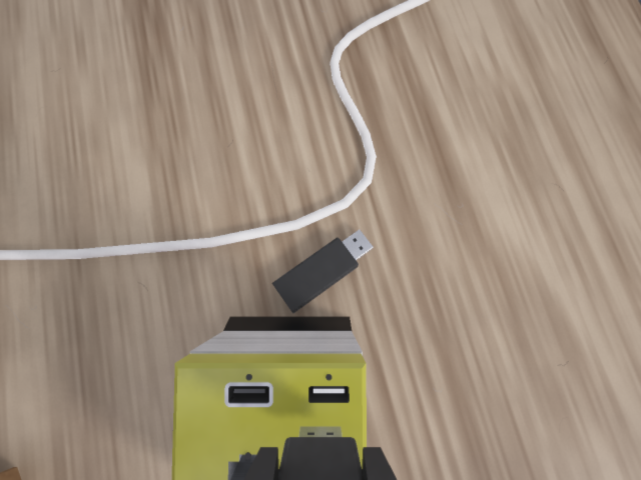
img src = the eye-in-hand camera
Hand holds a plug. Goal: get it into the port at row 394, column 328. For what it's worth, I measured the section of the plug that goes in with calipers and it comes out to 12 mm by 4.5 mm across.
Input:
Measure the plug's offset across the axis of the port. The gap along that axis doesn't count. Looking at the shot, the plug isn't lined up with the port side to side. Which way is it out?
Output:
Left

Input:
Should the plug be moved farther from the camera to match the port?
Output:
No
